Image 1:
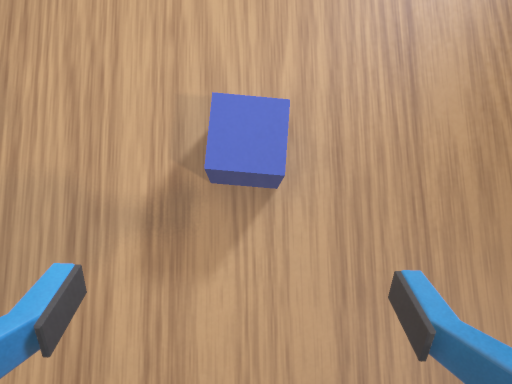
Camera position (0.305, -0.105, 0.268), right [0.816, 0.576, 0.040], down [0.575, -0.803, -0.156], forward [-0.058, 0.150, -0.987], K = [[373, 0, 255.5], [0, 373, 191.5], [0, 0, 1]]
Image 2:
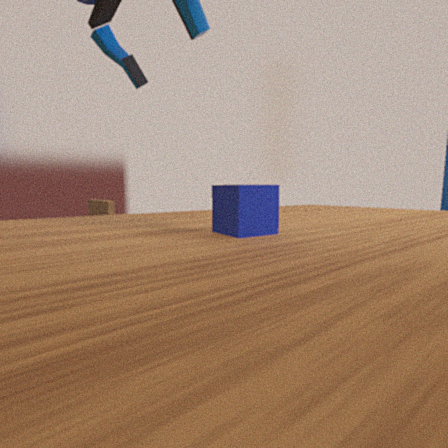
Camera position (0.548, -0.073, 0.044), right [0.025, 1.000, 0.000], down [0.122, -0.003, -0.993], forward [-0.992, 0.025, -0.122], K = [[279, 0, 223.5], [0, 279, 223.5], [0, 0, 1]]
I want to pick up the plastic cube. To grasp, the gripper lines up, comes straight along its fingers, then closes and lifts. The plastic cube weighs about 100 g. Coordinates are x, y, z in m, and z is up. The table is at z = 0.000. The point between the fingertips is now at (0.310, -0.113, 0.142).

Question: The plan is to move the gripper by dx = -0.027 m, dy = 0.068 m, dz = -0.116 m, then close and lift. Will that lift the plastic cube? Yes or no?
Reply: Yes
